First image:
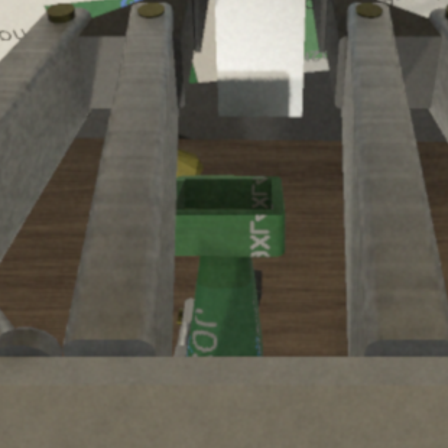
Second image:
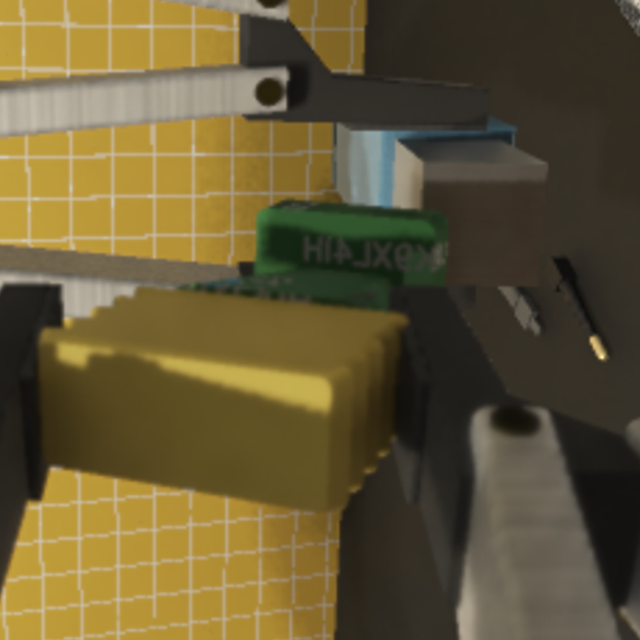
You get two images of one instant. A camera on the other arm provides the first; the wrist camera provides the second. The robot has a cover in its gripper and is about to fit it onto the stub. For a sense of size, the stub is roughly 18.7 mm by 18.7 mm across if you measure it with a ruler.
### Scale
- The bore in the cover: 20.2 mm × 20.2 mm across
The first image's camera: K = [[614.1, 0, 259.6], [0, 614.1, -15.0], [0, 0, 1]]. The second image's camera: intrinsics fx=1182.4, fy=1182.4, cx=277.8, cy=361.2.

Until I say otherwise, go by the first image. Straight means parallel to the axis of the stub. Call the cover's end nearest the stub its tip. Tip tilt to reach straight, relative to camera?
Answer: 23° toward the camera.
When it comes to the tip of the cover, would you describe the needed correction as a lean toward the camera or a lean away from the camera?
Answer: Toward
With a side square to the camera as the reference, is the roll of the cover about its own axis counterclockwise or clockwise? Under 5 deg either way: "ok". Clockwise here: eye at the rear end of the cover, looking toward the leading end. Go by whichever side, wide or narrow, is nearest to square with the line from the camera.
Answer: ok
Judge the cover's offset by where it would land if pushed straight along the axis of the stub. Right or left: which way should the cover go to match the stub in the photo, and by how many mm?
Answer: Right, 8.1 mm
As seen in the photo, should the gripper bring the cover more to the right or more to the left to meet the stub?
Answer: It should bring it more to the right.
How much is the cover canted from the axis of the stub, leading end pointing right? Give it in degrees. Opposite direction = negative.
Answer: 1
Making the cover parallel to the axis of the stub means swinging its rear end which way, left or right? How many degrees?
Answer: Right, 1 deg
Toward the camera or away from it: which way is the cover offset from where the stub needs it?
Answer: Toward
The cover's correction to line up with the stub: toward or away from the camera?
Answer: Away
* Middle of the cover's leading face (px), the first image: (225, 192)
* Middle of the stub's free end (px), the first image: (260, 93)
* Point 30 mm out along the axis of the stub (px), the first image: (260, 193)
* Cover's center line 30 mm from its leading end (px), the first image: (225, 330)
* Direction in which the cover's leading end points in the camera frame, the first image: [0.00, -1.00, 0.01]
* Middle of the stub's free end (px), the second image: (481, 225)
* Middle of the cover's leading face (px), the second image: (358, 292)
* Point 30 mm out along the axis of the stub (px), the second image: (529, 268)
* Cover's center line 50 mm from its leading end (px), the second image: (218, 395)
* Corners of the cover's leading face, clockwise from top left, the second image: (277, 197), (450, 211), (439, 386), (274, 365)
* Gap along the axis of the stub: 12.6 mm
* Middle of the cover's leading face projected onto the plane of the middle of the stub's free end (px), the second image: (349, 272)
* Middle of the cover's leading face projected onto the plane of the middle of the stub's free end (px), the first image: (224, 145)
